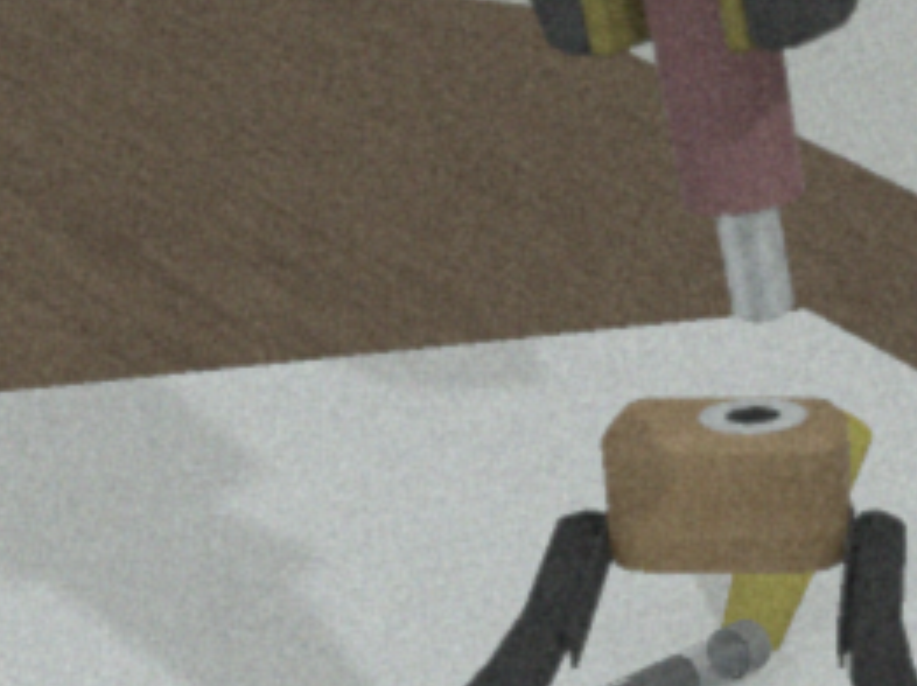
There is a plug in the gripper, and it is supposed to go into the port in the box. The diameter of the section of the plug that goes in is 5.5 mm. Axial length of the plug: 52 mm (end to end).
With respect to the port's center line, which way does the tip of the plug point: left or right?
right
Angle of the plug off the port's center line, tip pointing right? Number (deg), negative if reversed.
+6
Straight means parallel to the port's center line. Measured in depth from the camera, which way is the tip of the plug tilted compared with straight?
Away from the camera
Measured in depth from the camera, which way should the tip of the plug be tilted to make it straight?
Toward the camera
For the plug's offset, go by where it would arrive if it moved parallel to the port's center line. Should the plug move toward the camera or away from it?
away
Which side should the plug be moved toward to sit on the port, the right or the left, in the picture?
left
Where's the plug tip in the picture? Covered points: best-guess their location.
[764, 315]
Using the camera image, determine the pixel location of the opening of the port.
[752, 415]
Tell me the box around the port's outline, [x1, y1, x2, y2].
[724, 406, 781, 424]
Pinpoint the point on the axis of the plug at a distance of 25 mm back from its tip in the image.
[716, 33]
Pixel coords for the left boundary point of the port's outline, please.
[724, 416]
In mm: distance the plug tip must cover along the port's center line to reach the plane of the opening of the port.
18 mm
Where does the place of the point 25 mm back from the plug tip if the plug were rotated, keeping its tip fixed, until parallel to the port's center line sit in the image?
[749, 28]
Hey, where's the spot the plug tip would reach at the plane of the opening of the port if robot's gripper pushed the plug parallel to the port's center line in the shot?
[774, 502]
